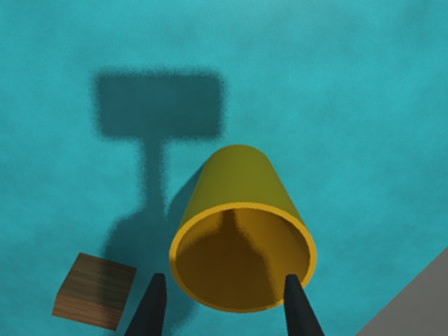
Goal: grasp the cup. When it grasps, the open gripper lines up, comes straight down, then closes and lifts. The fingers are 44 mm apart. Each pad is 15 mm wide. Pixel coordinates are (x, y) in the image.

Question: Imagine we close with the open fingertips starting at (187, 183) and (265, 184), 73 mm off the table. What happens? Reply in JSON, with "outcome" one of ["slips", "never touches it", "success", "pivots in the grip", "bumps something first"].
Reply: {"outcome": "bumps something first"}
